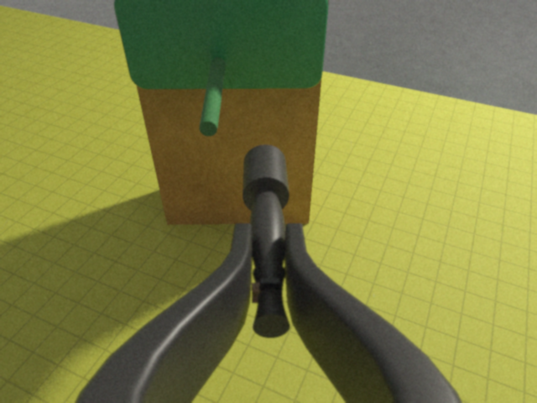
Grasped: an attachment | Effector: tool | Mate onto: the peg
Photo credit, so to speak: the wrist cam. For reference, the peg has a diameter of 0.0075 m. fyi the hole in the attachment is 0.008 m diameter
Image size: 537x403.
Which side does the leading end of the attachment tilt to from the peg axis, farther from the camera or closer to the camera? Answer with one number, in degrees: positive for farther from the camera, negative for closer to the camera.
6
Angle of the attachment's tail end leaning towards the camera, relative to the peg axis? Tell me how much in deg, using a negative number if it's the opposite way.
6
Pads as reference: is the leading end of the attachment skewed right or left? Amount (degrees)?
2 degrees left
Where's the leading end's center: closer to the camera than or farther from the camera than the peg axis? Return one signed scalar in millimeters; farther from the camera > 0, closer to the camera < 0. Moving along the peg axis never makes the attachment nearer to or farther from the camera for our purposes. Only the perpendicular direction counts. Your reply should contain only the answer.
2.8
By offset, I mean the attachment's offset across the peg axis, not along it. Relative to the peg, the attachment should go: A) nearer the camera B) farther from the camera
A
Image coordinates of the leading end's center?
(264, 162)
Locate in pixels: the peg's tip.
(208, 129)
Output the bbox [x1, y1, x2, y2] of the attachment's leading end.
[243, 144, 285, 180]
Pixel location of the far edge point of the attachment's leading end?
(262, 180)
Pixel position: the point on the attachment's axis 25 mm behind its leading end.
(266, 201)
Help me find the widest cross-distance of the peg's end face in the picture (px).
18
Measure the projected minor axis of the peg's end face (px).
15
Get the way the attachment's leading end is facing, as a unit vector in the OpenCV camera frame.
[-0.03, -0.60, 0.80]
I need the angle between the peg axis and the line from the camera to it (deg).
34
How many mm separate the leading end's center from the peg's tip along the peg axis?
15.7 mm
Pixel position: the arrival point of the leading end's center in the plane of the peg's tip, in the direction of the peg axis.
(264, 139)
